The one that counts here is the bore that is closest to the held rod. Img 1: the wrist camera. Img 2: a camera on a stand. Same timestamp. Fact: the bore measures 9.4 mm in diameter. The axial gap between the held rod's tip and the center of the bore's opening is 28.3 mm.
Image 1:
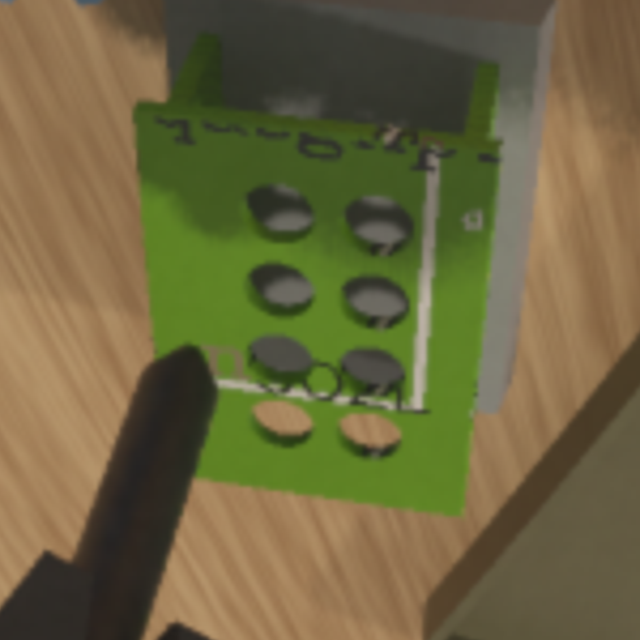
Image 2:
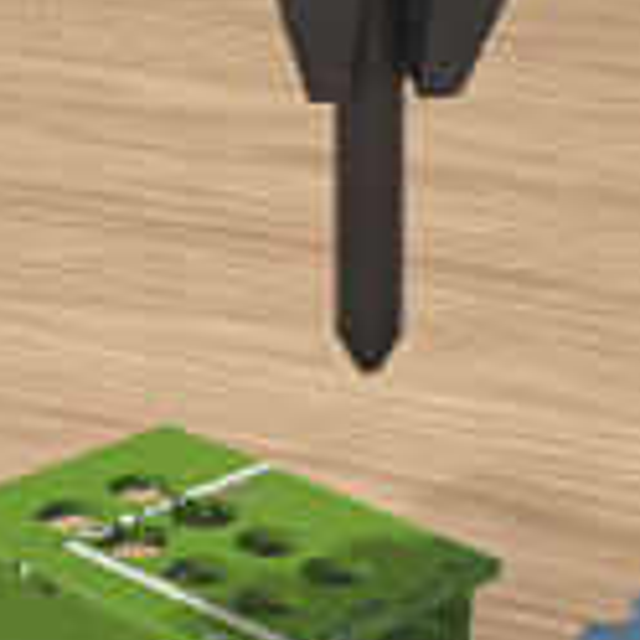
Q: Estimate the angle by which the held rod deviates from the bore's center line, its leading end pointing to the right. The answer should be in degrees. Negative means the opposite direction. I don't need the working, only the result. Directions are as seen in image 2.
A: 1
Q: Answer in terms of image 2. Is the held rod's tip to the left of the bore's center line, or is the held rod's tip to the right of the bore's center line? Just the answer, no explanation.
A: right
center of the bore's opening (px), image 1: [277, 214]
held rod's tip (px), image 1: [190, 354]
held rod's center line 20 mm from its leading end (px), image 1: [145, 487]
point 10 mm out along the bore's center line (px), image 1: [260, 265]
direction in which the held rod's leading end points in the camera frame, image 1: [0.20, -0.64, 0.75]
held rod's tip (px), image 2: [369, 369]
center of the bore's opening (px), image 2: [336, 570]
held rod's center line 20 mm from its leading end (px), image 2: [369, 223]
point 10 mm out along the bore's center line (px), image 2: [337, 502]
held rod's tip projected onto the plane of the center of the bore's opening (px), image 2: [365, 564]
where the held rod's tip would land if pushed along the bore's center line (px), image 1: [246, 201]
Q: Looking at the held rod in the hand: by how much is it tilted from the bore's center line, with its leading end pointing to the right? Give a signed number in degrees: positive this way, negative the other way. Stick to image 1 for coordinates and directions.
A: -1
